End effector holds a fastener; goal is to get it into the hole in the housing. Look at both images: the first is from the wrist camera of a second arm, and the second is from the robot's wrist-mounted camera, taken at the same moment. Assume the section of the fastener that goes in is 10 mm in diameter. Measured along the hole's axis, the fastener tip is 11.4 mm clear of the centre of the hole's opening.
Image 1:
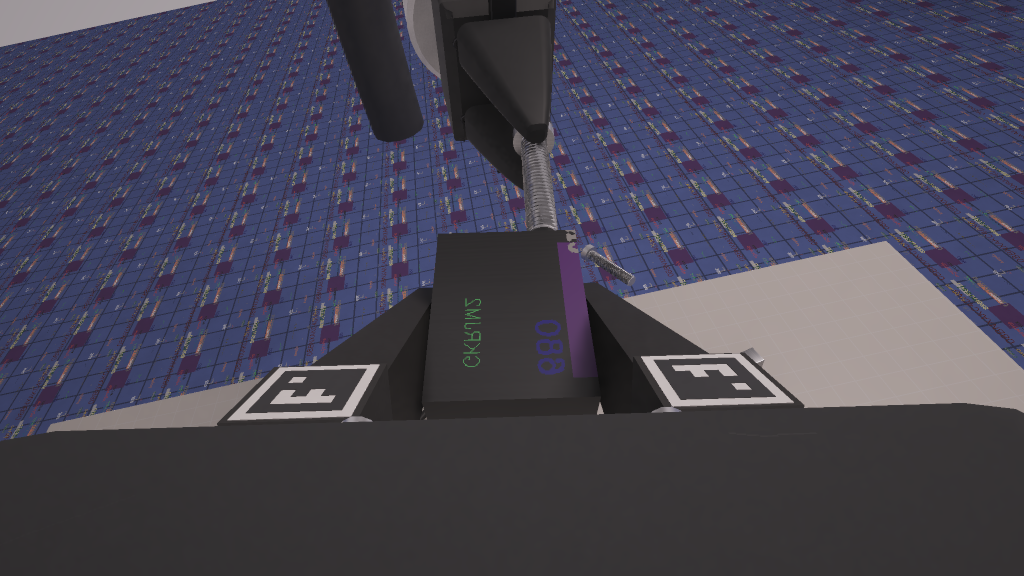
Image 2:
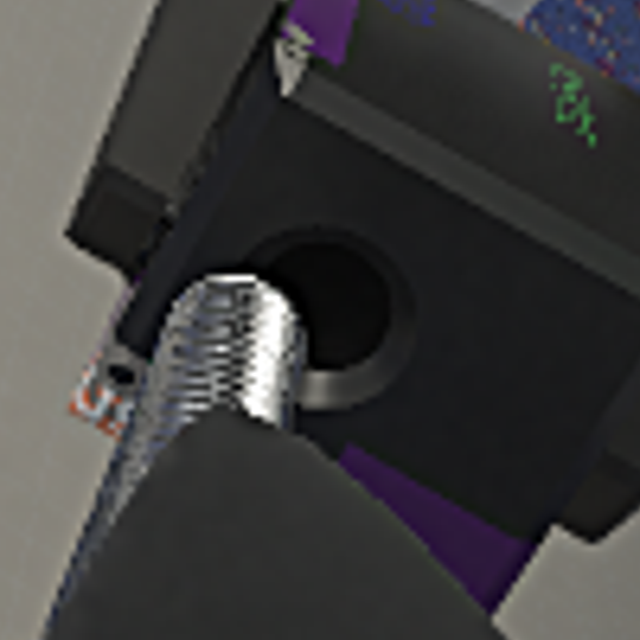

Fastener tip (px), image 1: (543, 237)
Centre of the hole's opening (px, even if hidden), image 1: (525, 266)
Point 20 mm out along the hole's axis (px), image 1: (523, 220)
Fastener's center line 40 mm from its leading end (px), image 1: (535, 159)
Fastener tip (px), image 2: (235, 337)
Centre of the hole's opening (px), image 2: (320, 317)
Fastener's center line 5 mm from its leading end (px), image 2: (226, 367)
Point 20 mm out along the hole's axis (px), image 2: (294, 437)
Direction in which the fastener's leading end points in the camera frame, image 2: [0.18, -0.18, 0.97]
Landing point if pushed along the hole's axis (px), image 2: (254, 276)
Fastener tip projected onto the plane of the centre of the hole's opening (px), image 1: (545, 265)
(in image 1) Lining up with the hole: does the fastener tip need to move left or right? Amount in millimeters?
Left, 5.8 mm
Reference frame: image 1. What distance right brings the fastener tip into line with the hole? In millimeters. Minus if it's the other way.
-5.8
